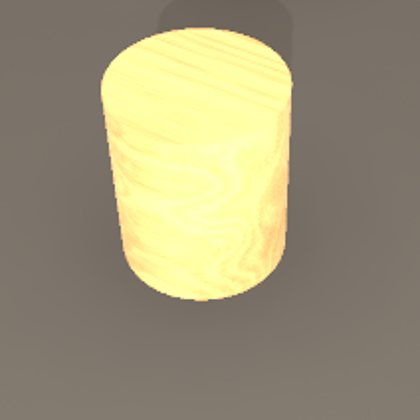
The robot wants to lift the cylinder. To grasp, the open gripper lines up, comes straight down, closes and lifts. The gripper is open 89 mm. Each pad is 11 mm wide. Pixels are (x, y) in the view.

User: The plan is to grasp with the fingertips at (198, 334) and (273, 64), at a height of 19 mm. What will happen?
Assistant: It's held firmly, and lifts cleanly.
